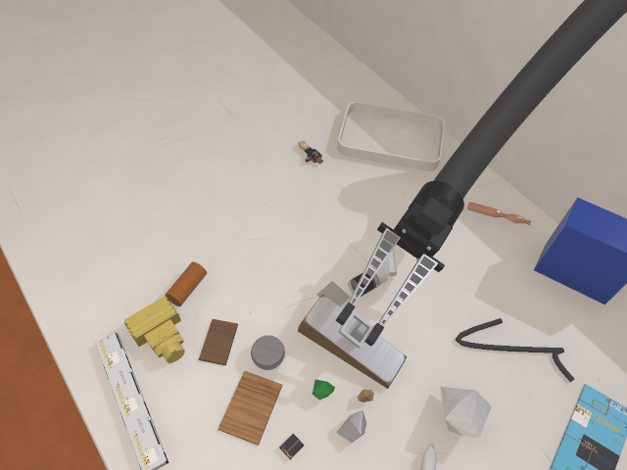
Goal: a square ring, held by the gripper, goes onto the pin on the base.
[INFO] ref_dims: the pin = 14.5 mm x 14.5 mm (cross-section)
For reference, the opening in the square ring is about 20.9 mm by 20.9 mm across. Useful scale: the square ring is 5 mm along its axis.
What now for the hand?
Swing the square ring's back end 5 degrees left and 3 degrees up in the image, pivoting on its leading end. Shift the square ring 13.7 mm right and 6.2 mm up in the image. Then slide it straight on.
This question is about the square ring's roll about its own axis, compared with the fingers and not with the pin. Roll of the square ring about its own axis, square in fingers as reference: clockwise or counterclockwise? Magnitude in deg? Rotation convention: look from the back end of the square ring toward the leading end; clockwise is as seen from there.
0 degrees
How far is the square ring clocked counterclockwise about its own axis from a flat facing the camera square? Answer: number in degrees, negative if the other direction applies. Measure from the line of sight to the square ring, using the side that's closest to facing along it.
21
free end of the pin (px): (364, 328)
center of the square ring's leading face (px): (355, 330)
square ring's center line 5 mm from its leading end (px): (357, 329)
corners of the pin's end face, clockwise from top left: (362, 322), (370, 328), (365, 335), (357, 329)
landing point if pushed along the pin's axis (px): (352, 333)
